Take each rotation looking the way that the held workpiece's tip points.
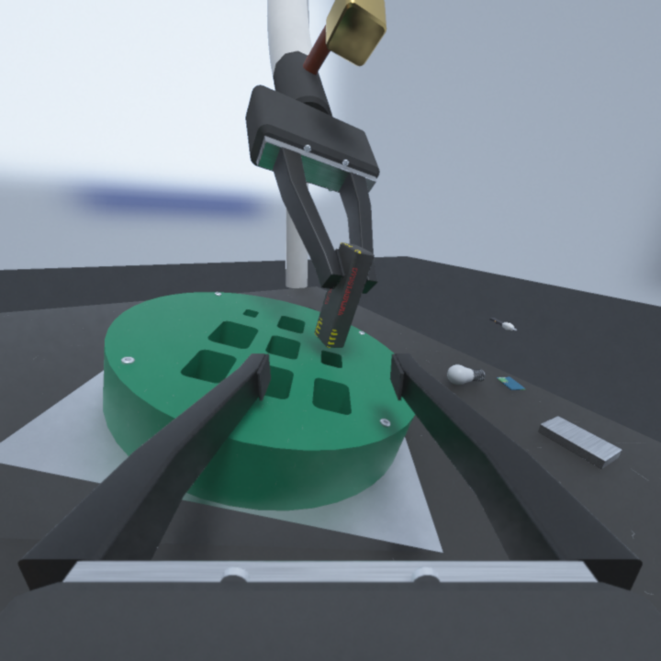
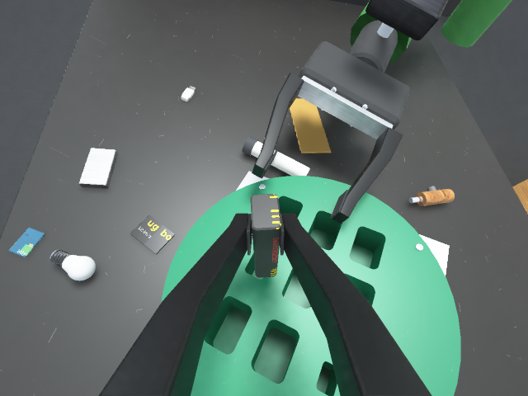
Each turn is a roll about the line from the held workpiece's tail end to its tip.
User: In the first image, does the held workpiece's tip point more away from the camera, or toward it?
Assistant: away

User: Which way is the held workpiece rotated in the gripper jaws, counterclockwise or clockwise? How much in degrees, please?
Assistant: 4° counterclockwise
